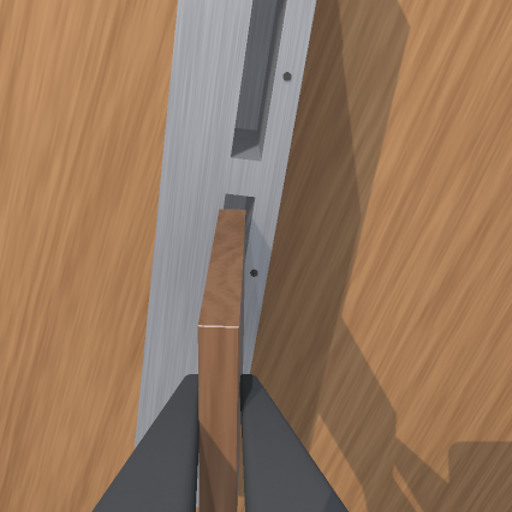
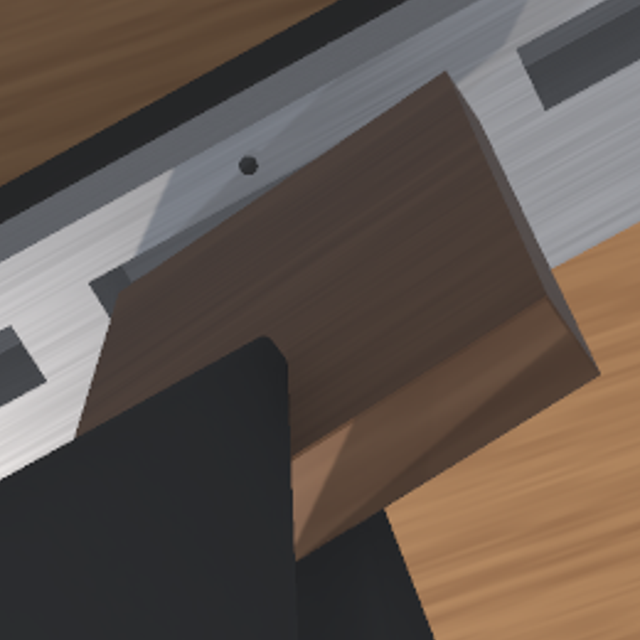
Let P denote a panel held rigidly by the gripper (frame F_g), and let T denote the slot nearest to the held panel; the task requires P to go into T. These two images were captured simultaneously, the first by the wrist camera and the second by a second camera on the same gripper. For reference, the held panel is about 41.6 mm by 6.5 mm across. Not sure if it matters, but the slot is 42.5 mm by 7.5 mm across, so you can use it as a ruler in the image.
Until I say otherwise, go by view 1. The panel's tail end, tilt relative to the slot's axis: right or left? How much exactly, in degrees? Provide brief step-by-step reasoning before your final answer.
Leading end at (231, 286)
50 mm back along its center line: (221, 397)
If it were straight, that would be at (233, 424)
The difference has a component of 11.4 px left
At about 5.4 px/mm, that's 11.4 / 5.4 = 2.1 mm
Its tail end leans asin(2.1 / 50) = 2° that way, so its leading end points right
Final answer: 2° left
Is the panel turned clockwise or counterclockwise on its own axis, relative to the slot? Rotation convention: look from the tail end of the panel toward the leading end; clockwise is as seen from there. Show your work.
Across its leading end, its midline runs from (218, 286) to (244, 286)
Matched to the slot, that would run from (219, 284) to (244, 288)
So it's rolled about 7° counterclockwise
Final answer: counterclockwise
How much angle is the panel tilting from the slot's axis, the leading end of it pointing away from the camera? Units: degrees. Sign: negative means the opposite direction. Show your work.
Leading end at (231, 286)
50 mm back along its center line: (221, 397)
If it were straight, that would be at (233, 424)
The difference has a component of 25.8 px toward the camera
At about 4.25 px/mm, that's 25.8 / 4.25 = 6.1 mm
Its tail end leans asin(6.1 / 50) = 7° that way, so its leading end points away from the camera
Final answer: 7
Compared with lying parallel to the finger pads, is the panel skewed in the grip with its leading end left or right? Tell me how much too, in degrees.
3° right
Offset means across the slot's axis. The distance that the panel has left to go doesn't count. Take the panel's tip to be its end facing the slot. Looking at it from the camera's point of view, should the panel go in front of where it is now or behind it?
front
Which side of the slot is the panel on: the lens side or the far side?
the far side
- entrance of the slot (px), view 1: (229, 269)
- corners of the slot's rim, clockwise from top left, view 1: (225, 193), (255, 197), (232, 338), (205, 335)
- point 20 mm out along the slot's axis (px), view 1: (229, 312)
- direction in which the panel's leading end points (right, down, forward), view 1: [0.05, -0.29, 0.96]
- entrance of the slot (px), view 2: (277, 218)
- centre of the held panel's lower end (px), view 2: (296, 208)
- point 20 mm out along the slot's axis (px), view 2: (291, 263)
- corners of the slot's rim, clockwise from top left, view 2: (87, 282), (436, 92), (467, 153), (123, 340)
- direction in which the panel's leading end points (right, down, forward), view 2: [-0.05, -0.41, 0.91]
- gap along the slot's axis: 4.4 mm
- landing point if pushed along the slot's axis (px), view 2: (293, 200)
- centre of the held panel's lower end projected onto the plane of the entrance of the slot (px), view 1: (231, 278)
